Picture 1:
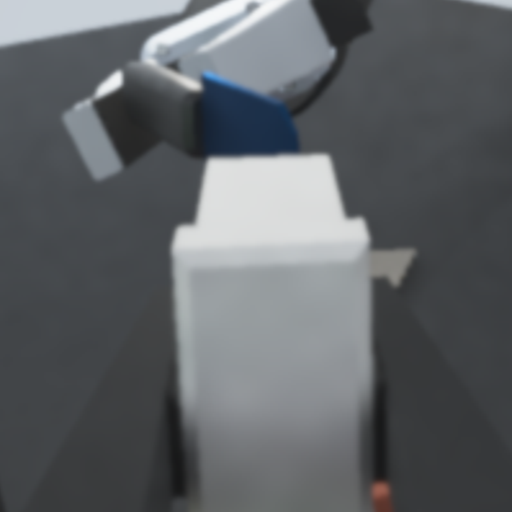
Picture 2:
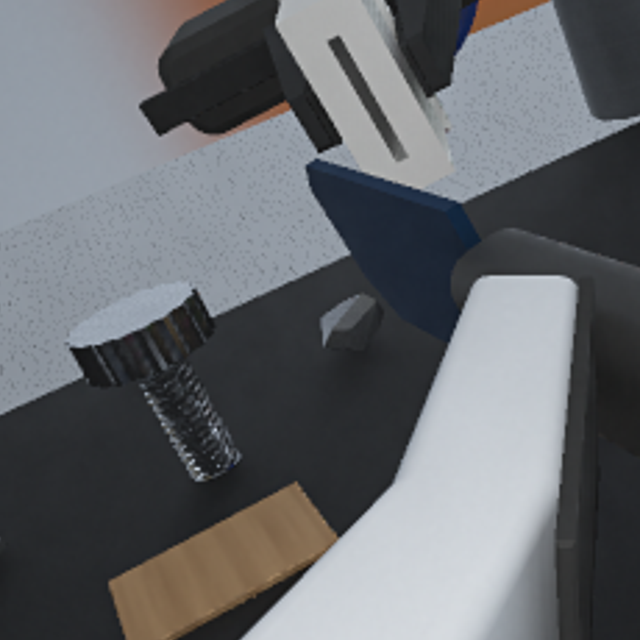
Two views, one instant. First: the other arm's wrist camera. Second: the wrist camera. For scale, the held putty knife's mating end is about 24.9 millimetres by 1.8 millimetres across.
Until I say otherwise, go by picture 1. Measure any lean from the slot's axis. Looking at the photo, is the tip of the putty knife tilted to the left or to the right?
To the right.
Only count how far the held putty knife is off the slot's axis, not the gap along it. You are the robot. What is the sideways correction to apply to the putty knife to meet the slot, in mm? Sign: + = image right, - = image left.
-5.6 mm
